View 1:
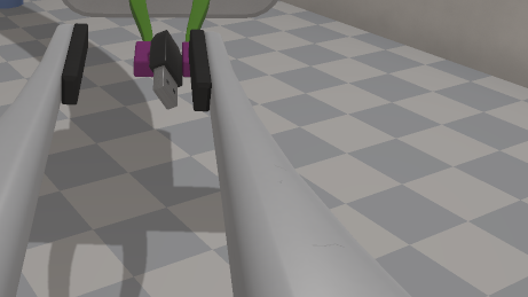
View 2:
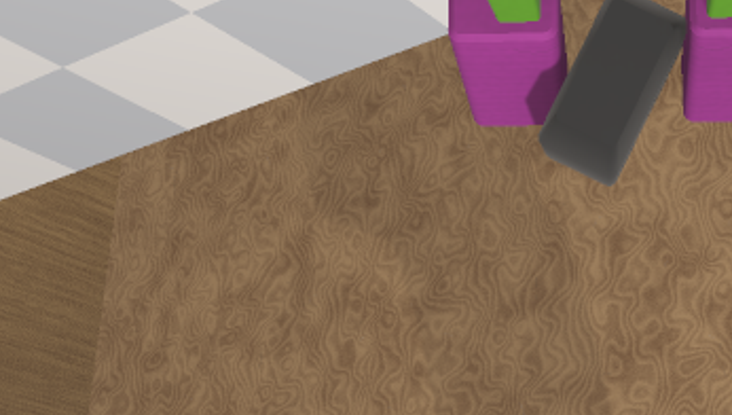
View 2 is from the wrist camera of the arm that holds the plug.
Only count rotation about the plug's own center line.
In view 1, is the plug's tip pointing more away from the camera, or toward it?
toward
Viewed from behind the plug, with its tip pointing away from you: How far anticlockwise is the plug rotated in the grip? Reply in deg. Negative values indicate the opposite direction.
-27
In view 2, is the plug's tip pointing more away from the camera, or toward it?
away
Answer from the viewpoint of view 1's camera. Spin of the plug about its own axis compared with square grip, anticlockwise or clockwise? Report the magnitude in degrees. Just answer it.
27° anticlockwise
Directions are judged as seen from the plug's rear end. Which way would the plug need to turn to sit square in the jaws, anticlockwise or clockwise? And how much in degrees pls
27° anticlockwise
